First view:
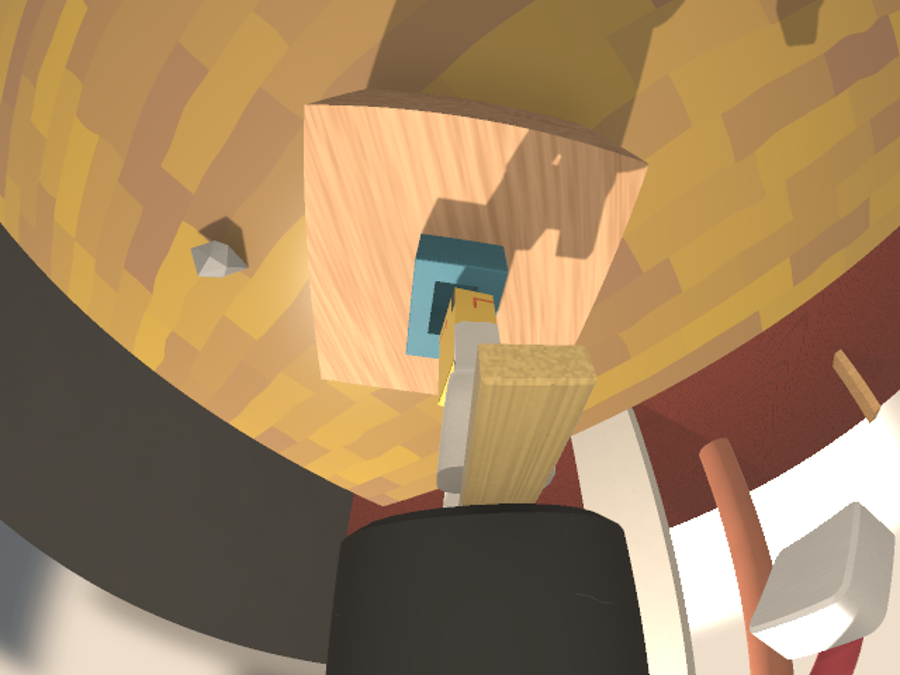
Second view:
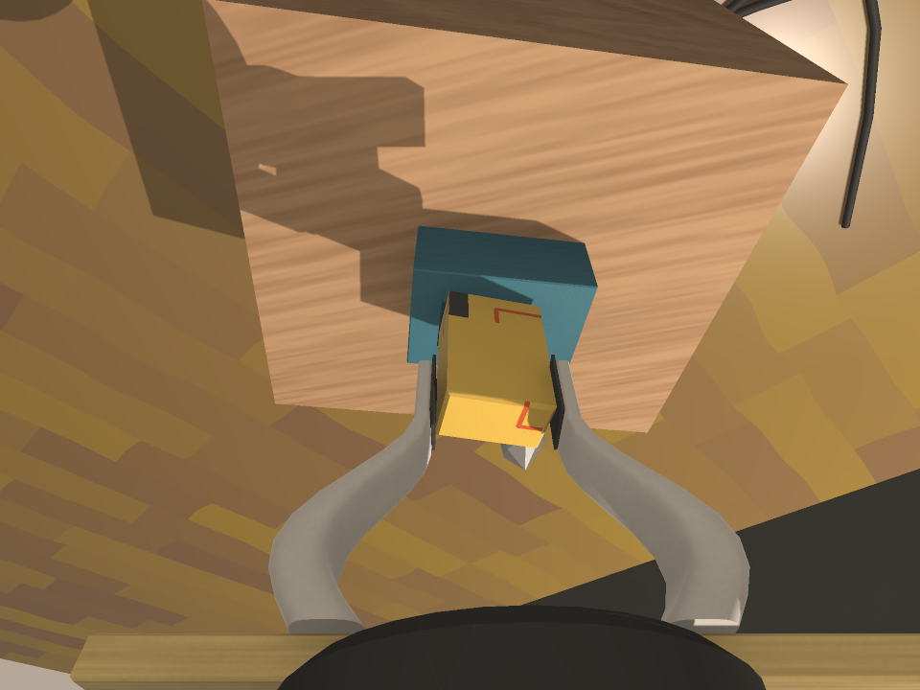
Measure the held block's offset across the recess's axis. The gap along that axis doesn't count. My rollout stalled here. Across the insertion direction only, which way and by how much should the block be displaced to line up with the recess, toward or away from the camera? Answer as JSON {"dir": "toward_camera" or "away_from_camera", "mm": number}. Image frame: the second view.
{"dir": "away_from_camera", "mm": 5.1}
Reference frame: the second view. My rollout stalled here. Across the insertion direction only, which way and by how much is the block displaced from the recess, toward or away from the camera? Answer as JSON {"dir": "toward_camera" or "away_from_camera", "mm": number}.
{"dir": "toward_camera", "mm": 5.1}
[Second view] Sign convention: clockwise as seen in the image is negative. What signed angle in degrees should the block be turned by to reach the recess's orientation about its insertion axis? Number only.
5
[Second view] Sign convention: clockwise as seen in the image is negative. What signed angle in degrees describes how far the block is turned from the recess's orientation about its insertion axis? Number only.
-5
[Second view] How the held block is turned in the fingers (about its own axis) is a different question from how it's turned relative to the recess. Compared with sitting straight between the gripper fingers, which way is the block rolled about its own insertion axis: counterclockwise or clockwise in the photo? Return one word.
clockwise
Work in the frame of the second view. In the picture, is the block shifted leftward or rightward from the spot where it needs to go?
It's shifted rightward.
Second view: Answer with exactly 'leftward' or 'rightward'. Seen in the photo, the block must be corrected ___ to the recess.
leftward
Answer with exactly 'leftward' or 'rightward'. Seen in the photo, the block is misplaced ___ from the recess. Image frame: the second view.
rightward
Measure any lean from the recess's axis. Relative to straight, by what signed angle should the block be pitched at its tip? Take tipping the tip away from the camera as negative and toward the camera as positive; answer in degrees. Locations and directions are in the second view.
+2°
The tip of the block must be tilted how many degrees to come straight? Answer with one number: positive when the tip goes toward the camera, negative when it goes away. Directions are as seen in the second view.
+2°
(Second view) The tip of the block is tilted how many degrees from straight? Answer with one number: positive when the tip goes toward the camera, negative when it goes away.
-2°
